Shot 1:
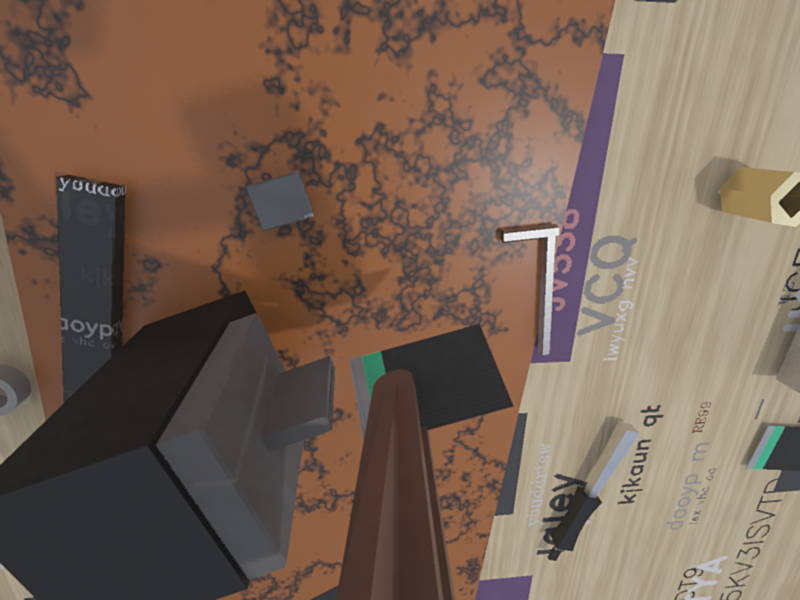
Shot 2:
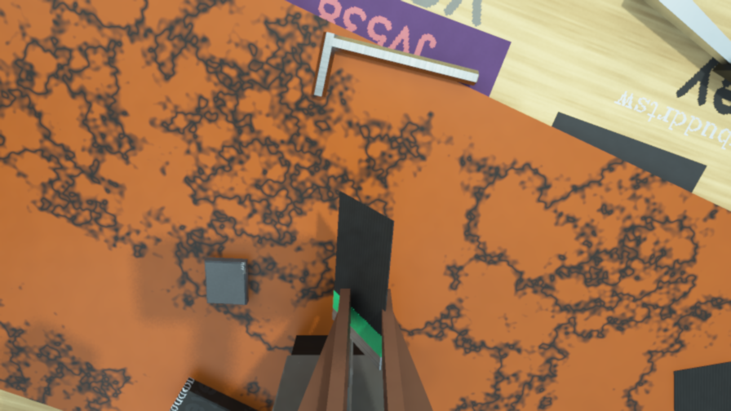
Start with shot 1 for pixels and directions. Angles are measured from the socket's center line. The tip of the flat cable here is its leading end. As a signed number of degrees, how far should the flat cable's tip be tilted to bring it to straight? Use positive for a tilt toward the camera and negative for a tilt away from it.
-2.1°
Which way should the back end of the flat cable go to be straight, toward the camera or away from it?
Toward the camera, by 2.1°.
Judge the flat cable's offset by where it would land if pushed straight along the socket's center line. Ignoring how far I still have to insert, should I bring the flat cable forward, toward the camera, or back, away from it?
I should bring it back.
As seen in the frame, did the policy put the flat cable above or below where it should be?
Below
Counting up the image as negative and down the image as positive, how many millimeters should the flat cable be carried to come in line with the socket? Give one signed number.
-5.7 mm
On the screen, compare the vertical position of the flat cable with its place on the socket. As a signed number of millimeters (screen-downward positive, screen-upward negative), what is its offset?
+5.7 mm
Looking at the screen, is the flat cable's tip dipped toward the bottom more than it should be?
No
